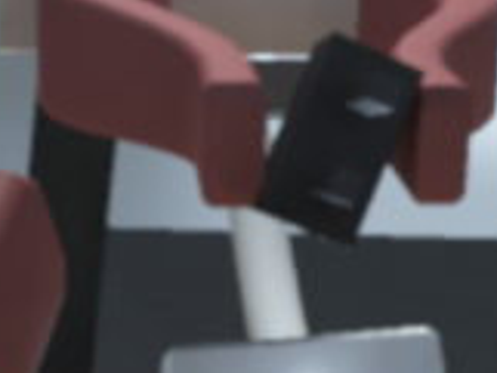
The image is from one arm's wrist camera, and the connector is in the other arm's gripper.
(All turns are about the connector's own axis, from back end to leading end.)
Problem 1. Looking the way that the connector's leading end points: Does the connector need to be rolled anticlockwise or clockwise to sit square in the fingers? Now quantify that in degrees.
23° clockwise

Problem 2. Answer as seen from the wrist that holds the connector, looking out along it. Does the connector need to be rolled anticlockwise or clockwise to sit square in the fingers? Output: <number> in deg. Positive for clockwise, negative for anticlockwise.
23

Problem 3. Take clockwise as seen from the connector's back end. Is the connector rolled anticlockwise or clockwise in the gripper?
Anticlockwise

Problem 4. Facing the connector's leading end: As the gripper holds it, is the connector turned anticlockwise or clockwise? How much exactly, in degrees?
23° clockwise
